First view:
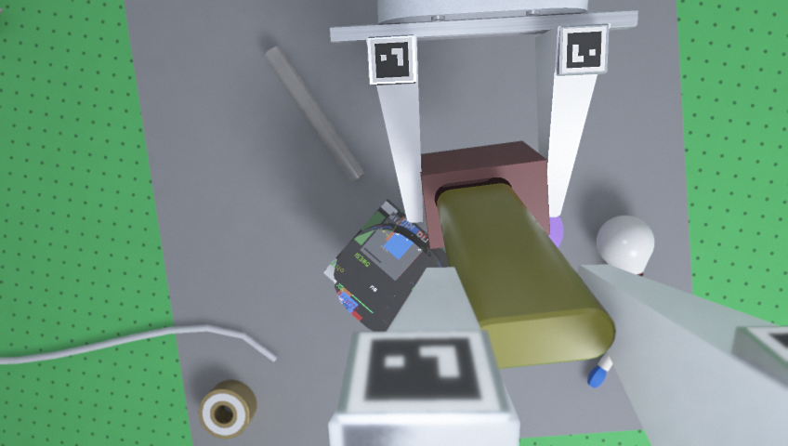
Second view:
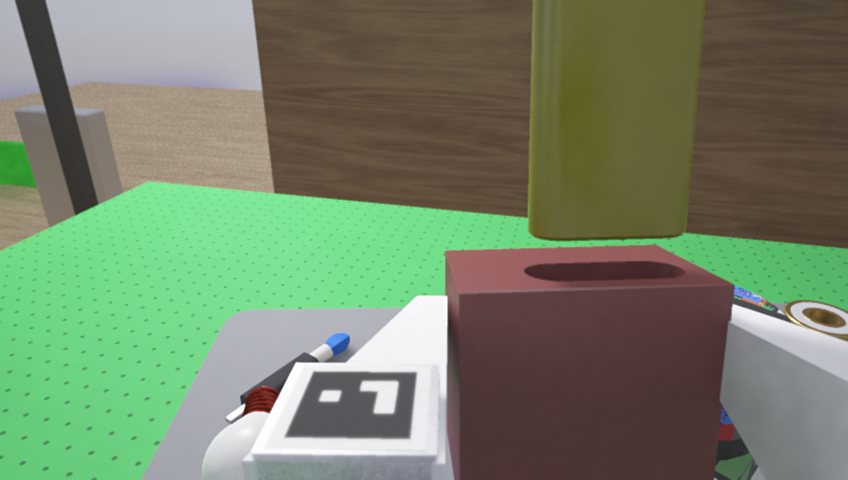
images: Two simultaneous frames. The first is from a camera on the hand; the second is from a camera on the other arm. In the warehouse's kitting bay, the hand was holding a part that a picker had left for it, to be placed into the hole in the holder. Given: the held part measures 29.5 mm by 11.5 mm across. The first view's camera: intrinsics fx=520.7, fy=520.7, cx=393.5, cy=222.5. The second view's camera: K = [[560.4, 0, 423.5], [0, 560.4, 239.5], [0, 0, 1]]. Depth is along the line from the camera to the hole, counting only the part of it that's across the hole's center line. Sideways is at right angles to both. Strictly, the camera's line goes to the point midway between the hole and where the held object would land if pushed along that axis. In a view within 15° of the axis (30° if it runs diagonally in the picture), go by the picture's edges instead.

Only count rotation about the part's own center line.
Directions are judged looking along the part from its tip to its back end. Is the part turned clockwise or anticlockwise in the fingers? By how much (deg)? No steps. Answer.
Clockwise, 6.1°

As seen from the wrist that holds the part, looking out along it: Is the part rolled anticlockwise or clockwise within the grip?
Anticlockwise

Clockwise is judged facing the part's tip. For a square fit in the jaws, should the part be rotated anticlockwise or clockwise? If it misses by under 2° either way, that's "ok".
Anticlockwise

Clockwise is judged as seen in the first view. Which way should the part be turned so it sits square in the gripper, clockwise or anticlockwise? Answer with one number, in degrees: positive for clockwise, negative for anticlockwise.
+6.1
